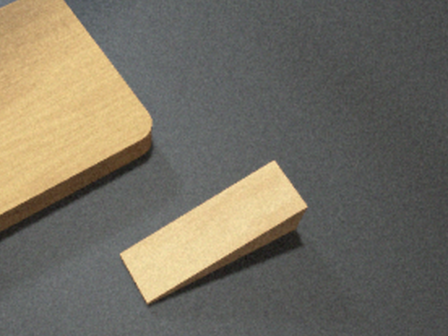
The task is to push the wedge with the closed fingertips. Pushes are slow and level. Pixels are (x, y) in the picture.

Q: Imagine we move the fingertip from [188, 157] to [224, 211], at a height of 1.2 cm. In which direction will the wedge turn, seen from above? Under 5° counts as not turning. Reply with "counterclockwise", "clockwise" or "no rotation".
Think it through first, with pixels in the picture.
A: In the picture, it goes mostly down.
The center of mass is at [229, 226]. Projected to the push's height, it's at [230, 221].
The push's line passes through the center of mass.
Pushing down, through the center of mass, slides it with almost no turn.
Answer: no rotation
